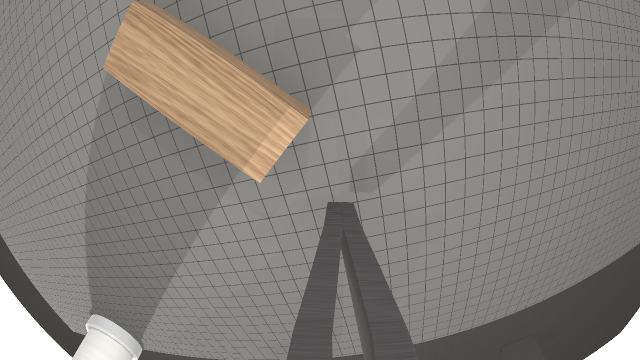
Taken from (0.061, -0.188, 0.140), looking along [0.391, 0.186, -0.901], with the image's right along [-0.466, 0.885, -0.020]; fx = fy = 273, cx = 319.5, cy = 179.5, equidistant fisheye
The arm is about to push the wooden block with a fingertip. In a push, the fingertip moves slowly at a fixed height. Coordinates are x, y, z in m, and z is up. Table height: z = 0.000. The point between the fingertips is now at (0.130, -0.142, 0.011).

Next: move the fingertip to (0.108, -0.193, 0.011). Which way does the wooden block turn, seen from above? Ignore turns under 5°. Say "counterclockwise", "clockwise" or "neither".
neither

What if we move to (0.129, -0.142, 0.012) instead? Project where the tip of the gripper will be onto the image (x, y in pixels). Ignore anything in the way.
(341, 211)

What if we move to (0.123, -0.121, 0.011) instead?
(377, 218)

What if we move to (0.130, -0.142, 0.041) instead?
(342, 246)

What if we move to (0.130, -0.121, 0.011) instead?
(370, 227)
